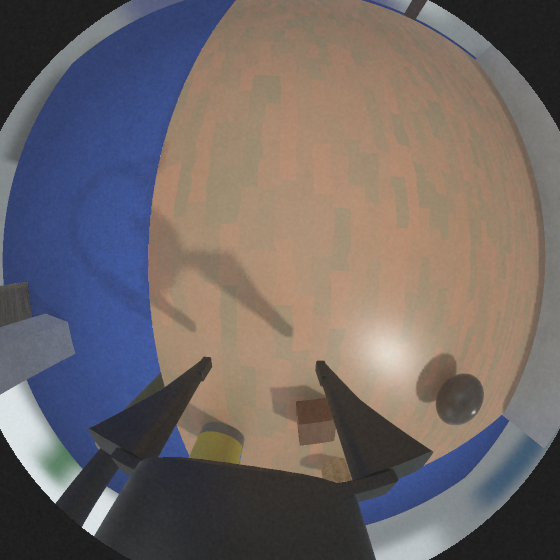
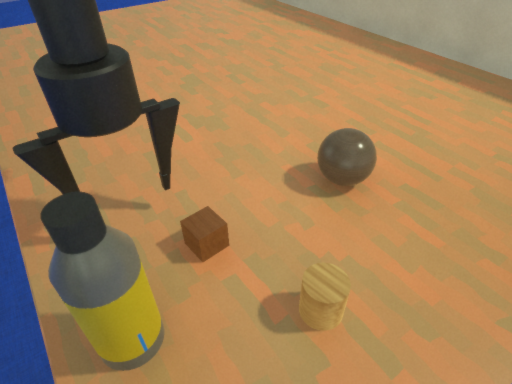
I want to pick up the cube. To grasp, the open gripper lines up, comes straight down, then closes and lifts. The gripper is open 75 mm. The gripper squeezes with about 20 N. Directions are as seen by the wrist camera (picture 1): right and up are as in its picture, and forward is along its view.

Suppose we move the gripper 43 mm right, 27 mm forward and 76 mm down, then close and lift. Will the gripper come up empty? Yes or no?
No
